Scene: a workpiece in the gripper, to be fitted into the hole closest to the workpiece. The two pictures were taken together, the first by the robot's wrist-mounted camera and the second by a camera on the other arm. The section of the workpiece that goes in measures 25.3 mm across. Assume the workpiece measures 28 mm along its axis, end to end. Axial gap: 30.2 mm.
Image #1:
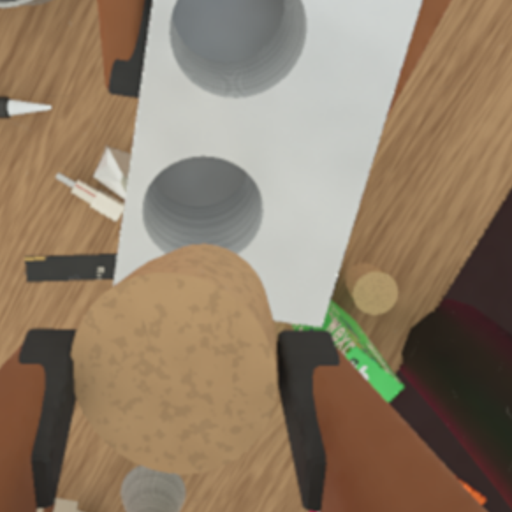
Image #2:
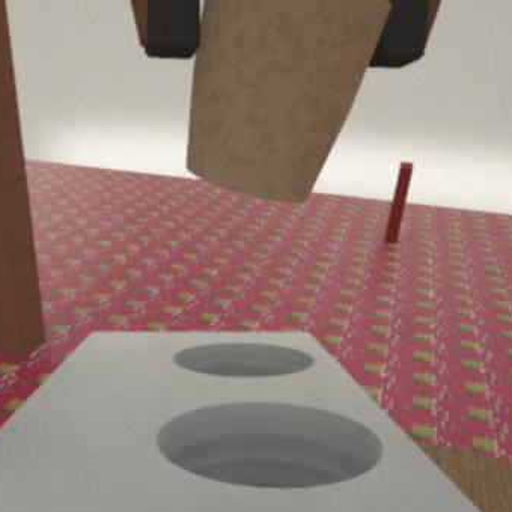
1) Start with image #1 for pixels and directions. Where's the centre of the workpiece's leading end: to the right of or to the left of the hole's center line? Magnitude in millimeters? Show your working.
Leading end at (204, 305), hole at (202, 212)
Gap along the axis ≈ 30.2 mm
Pushed straight in, it lands at (199, 222)
Its miss has a component of 3.8 px to the left
Scale that way ≈ 4.75 px/mm
Offset = 3.8 / 4.75 = 0.8 mm
Answer: Left, 0.8 mm
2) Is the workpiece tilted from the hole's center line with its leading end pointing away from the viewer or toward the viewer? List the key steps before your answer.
Leading end at (204, 305)
20 mm back along its center line: (182, 350)
If it were straight, that would be at (209, 388)
The difference has a component of 33.6 px toward the viewer
At about 5.63 px/mm, that's 33.6 / 5.63 = 6.0 mm
Its tail end leans asin(6.0 / 20) = 17° that way, so its leading end points away from the viewer
Answer: Away
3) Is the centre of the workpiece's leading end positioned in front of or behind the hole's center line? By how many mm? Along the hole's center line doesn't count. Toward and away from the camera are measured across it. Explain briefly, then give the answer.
Image #1: leading end at (204, 305), hole at (202, 212)
Image #2: leading end at (247, 181), hole at (242, 358)
Let g be the gap along the axis, d the offset away from image #1's camera, and s the offset to the right in image #1
s ≈ -0.8 mm
In image #1 it looks 15.8 mm out along the axis: 0.46 g + 0.89 d + 0.01 s = 15.8
In image #2 it looks 29.9 mm out along the axis: 0.97 g + 0.23 d - 0.07 s = 29.9
Solving: g = 30.3 mm, d = 2.1 mm
Answer: Behind, 2.1 mm
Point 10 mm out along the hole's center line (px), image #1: (204, 235)
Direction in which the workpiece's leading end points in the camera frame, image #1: [0.21, -0.13, 0.97]
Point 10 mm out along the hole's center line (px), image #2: (244, 302)
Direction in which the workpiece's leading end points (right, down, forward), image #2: [-0.23, 0.83, 0.50]
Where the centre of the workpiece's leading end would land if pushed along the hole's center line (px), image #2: (243, 354)
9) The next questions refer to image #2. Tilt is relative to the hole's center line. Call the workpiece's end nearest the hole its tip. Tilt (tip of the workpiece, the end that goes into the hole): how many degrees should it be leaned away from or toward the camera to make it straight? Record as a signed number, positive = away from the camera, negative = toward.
-14°
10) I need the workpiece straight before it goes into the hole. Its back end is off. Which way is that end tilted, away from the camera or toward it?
Toward the camera.
